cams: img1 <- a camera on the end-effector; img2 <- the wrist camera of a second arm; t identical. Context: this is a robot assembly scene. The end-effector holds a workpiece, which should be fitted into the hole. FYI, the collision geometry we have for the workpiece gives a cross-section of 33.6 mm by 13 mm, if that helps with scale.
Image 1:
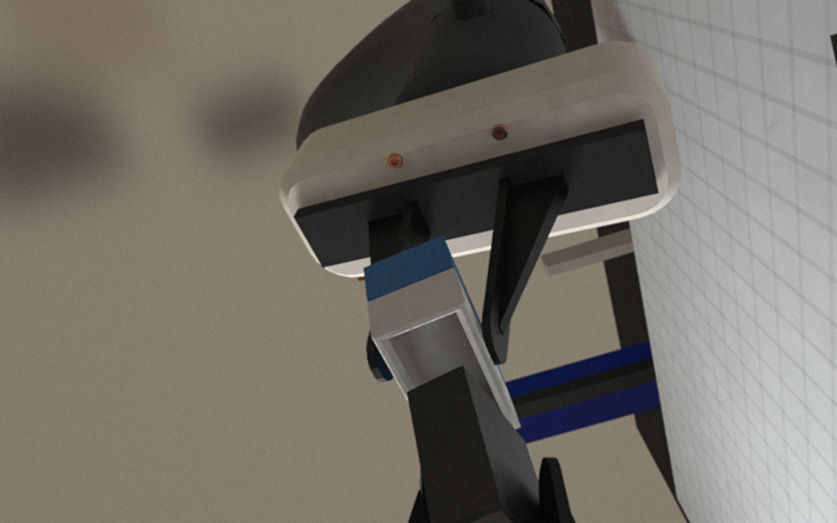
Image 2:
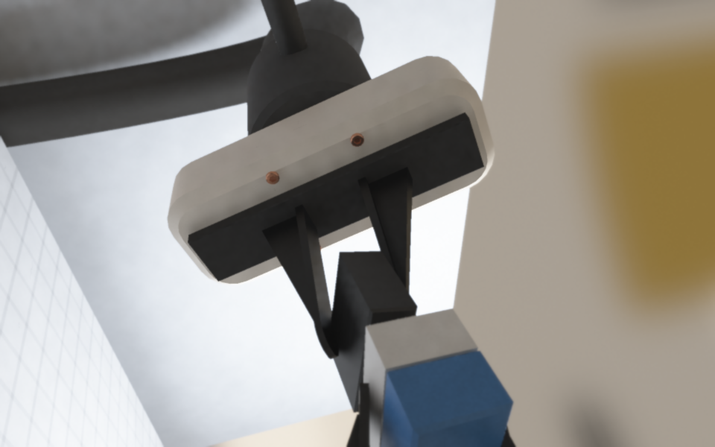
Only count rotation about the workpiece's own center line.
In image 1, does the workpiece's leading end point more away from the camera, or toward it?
away

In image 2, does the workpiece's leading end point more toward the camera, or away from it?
toward

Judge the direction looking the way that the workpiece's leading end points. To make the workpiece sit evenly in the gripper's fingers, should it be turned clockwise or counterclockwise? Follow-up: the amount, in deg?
clockwise, 31°

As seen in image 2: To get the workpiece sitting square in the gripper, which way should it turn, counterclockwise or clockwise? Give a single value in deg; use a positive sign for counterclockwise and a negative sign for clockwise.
31
